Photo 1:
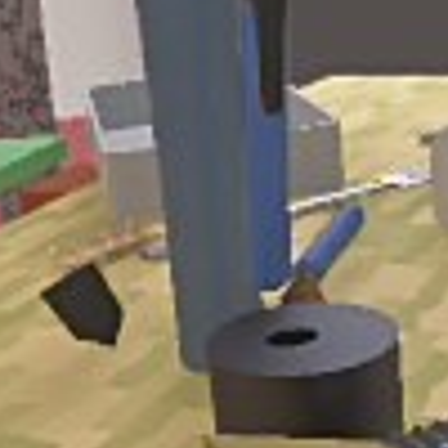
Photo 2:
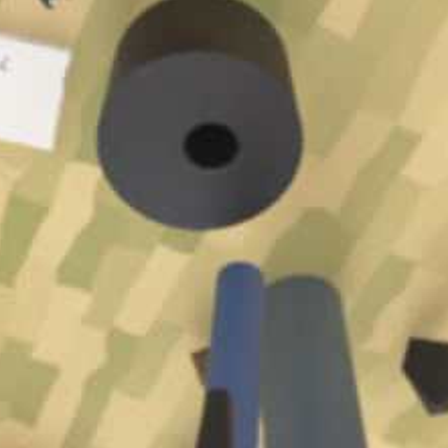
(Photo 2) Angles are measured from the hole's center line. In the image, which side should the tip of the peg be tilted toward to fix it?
Left

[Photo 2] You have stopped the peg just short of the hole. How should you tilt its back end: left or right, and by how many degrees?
Right, 4°

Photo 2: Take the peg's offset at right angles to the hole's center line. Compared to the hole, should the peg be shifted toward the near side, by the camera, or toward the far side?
Toward the near side, 33 mm.

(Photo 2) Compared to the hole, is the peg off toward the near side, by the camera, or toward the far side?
Toward the far side, 33 mm.

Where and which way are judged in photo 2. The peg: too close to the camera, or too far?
Too far

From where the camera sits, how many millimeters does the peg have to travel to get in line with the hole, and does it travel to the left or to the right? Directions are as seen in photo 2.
5 mm, to the left

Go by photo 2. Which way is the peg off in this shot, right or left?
It's off to the right.

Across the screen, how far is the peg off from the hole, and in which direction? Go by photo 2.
5 mm to the right
